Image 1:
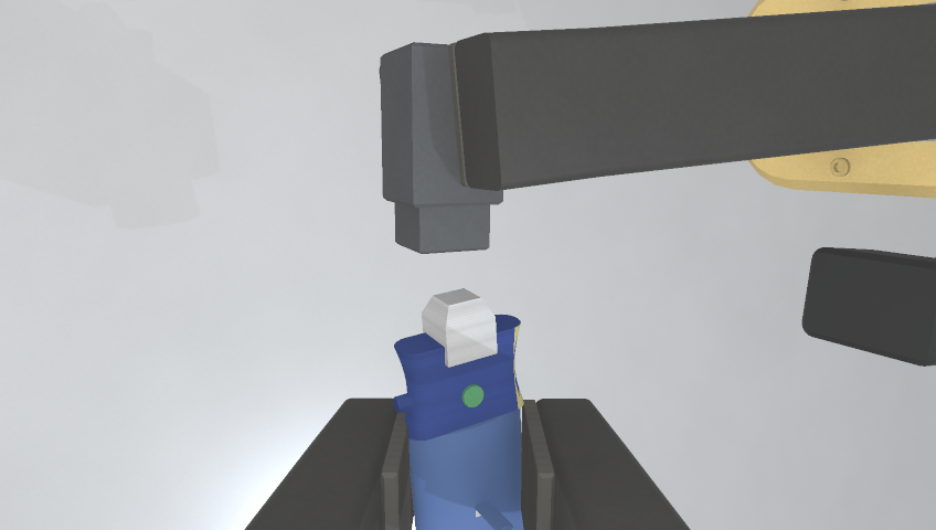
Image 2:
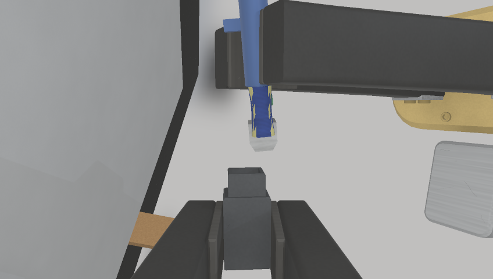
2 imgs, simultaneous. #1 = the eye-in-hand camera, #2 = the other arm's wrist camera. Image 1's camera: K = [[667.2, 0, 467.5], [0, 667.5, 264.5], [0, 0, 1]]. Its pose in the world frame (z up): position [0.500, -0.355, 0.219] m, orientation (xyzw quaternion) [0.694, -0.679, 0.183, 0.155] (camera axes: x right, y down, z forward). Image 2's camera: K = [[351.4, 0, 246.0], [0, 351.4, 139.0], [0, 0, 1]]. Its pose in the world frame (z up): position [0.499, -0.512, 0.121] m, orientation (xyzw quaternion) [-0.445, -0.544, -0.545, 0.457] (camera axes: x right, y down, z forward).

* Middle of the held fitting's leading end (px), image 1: (456, 296)
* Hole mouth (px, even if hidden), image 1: (441, 247)
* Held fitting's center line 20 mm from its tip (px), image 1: (464, 413)
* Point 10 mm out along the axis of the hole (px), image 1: (441, 308)
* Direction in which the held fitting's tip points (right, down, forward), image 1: [-0.06, -0.95, -0.29]
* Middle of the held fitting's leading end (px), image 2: (263, 149)
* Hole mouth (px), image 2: (245, 170)
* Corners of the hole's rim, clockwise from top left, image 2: (231, 168), (258, 167), (260, 172), (232, 173)
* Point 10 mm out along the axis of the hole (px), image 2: (245, 139)
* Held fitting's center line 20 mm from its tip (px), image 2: (259, 85)
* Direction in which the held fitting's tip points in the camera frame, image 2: [0.08, 0.97, 0.21]
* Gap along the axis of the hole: 6.8 mm
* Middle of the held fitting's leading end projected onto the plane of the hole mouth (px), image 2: (263, 170)
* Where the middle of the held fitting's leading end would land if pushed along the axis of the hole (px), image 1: (456, 252)

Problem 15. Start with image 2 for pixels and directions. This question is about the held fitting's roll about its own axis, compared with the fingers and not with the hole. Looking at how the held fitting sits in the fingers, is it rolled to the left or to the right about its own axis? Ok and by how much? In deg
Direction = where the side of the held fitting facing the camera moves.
Left, 28 degrees

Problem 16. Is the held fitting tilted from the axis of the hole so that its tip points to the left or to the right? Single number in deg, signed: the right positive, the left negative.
4

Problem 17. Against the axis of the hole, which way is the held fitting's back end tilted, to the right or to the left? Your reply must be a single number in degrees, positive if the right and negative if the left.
-4

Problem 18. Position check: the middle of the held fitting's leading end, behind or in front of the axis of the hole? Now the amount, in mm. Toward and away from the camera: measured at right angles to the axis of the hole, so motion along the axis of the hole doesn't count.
Behind, 0.3 mm

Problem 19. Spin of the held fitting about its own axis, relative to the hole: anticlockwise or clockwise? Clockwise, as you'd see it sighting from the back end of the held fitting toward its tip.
Clockwise

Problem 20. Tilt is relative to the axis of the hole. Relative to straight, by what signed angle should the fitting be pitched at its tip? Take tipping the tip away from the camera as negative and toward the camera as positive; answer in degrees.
+7°
